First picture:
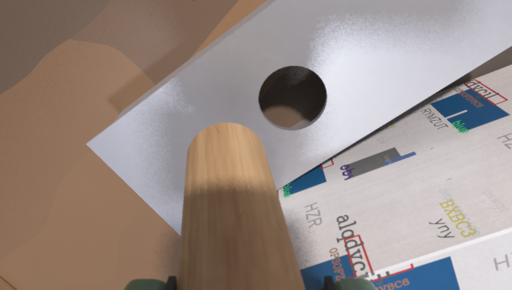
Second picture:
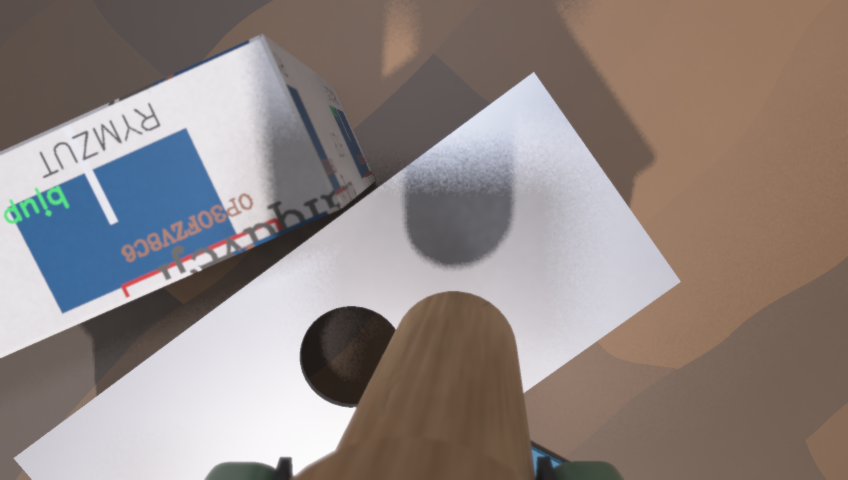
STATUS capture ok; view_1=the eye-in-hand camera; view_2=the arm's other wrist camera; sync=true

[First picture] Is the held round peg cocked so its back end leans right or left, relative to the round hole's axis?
Right
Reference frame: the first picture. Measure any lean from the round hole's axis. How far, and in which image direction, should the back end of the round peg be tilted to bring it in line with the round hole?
6° to the left
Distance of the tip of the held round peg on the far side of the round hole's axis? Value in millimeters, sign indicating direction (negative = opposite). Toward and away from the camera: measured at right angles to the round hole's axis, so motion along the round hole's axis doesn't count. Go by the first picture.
7.2
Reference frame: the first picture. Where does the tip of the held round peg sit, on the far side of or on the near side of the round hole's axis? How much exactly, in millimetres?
Far side, 7.2 mm
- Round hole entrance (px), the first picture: (292, 99)
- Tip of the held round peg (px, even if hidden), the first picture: (226, 155)
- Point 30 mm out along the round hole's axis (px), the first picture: (303, 140)
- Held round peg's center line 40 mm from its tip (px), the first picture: (236, 252)
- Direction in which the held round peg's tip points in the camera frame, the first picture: [-0.12, -0.43, 0.89]
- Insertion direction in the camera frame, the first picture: [-0.01, -0.44, 0.90]
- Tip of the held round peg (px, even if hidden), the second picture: (455, 348)
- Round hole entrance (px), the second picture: (352, 357)
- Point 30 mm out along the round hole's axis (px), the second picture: (335, 412)
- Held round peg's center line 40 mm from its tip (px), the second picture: (438, 447)
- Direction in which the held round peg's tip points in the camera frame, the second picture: [0.09, -0.12, 0.99]
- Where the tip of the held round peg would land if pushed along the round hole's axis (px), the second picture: (449, 317)
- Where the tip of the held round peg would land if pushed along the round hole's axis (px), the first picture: (229, 123)
